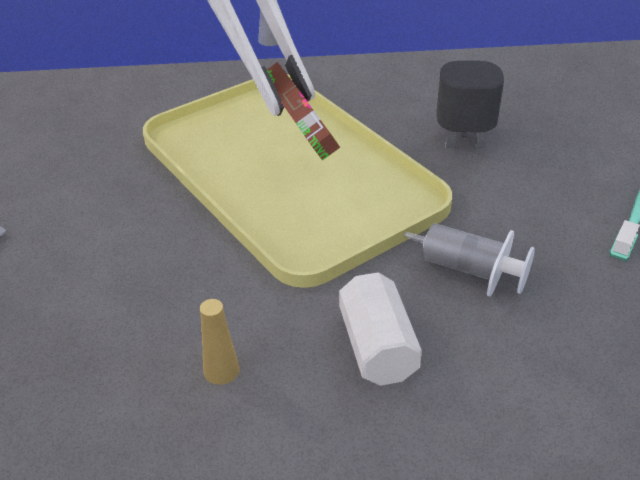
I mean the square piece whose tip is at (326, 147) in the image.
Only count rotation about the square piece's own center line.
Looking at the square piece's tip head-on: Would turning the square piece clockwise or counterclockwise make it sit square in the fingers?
Clockwise

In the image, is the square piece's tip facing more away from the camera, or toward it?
Toward

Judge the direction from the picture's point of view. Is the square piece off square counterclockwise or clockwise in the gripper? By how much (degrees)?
19° counterclockwise

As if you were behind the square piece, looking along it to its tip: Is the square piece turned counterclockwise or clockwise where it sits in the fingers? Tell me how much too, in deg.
19° clockwise
